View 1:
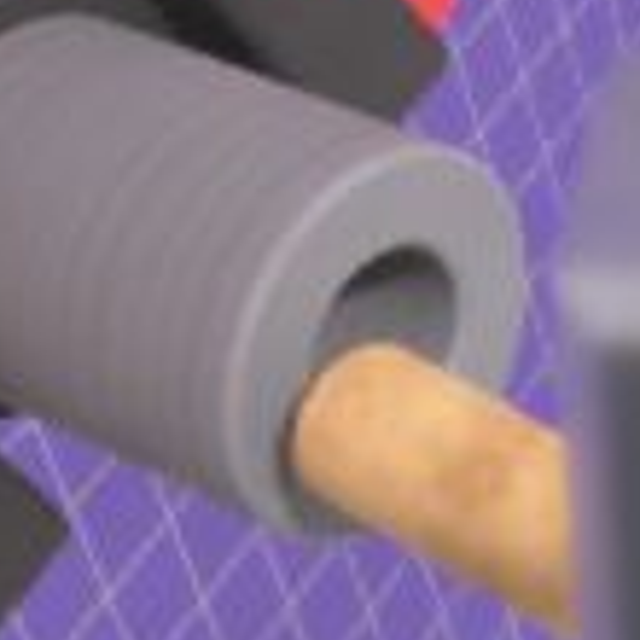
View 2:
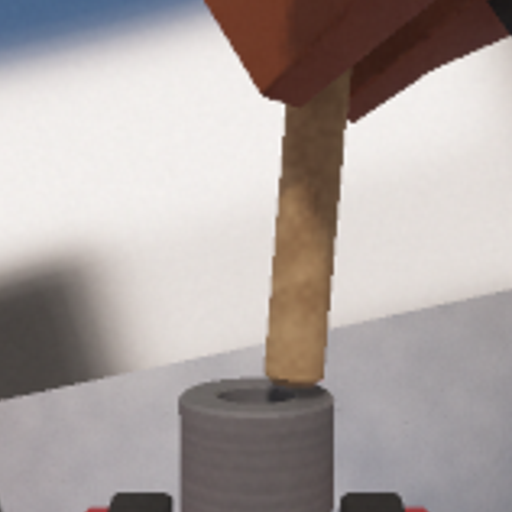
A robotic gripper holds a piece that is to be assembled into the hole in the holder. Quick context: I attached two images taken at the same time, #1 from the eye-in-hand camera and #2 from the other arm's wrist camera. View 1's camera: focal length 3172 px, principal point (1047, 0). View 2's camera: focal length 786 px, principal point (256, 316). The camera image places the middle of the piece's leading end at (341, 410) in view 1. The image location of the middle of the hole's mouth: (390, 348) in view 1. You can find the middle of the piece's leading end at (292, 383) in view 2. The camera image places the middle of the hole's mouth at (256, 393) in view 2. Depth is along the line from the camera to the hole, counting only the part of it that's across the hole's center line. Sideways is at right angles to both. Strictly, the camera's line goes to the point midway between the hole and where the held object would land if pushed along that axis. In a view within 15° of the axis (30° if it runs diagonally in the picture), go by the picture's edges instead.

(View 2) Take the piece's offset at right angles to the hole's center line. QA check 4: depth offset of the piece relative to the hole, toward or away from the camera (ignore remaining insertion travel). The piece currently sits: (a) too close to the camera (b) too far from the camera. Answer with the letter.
a
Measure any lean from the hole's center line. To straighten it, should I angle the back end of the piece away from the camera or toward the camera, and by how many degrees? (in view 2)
Toward the camera, 2 degrees
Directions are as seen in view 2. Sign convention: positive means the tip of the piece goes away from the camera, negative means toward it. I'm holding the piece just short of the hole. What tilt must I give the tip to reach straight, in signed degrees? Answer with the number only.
2
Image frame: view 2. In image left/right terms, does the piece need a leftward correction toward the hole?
Yes
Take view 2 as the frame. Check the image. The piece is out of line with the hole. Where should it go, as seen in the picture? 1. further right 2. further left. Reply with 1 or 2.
2
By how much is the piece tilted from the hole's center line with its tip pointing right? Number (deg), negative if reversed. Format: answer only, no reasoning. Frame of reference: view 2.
-4
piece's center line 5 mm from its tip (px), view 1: (439, 466)
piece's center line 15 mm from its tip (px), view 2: (306, 226)
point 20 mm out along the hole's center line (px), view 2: (256, 188)
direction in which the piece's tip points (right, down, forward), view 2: [-0.08, 0.99, 0.11]
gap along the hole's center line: 1.4 mm
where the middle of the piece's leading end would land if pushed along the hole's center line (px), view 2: (292, 397)
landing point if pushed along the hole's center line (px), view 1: (313, 397)
